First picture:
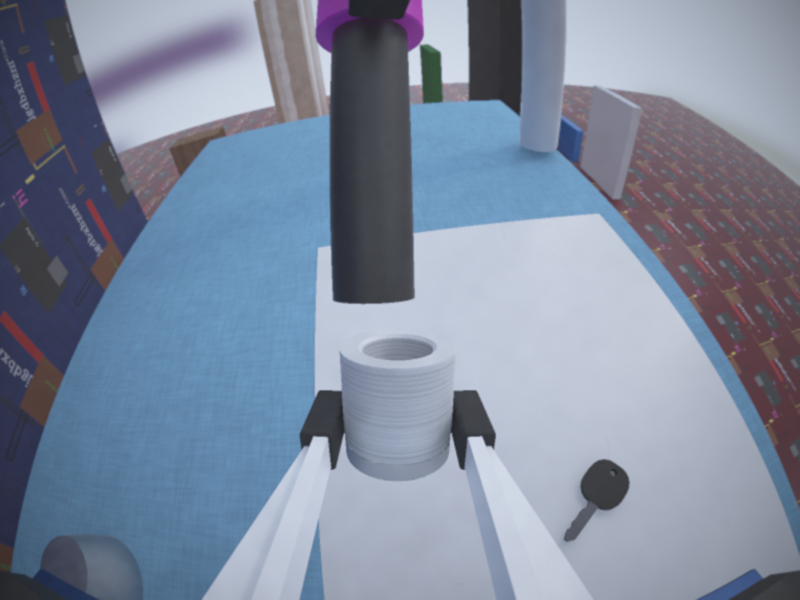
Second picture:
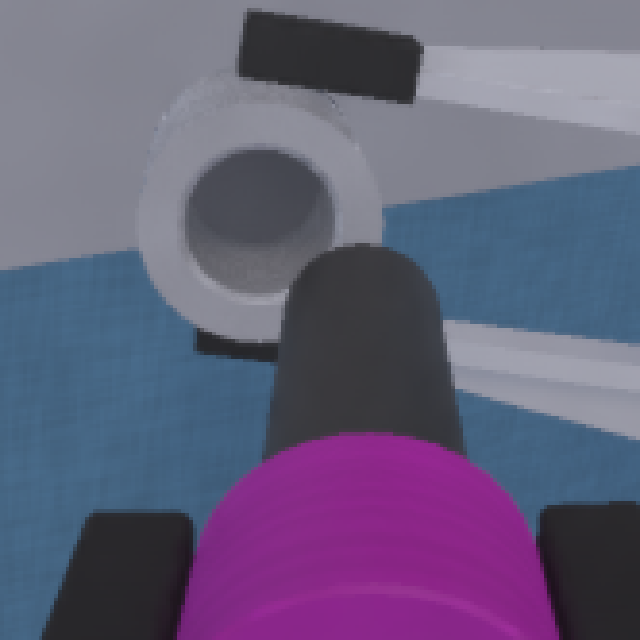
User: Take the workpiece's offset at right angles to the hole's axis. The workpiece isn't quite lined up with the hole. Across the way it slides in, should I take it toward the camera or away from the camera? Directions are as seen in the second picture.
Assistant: toward

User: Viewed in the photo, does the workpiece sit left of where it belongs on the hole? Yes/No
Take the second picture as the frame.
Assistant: No

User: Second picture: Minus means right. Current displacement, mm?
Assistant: -10.5 mm

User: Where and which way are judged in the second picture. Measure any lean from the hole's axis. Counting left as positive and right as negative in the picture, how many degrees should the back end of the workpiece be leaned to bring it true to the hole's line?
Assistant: -5.2°

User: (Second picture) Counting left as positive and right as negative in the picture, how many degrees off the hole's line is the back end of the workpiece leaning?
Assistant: 5.2°
